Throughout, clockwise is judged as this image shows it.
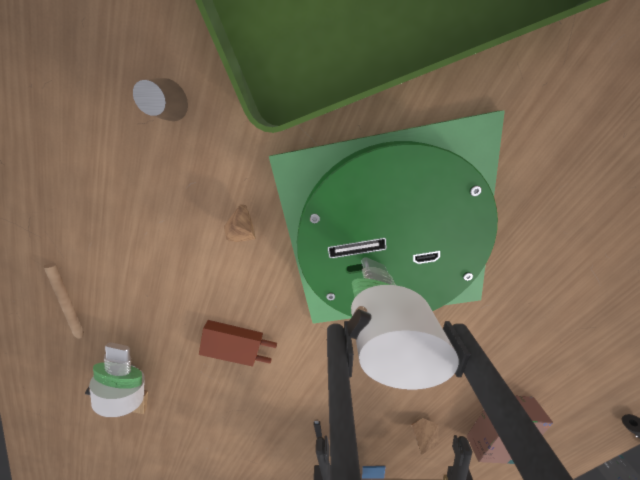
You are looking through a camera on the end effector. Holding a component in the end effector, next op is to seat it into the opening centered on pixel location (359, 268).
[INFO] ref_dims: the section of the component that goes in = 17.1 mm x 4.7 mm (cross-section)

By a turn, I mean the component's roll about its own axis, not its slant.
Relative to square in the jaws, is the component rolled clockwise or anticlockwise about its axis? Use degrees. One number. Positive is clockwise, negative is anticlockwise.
25
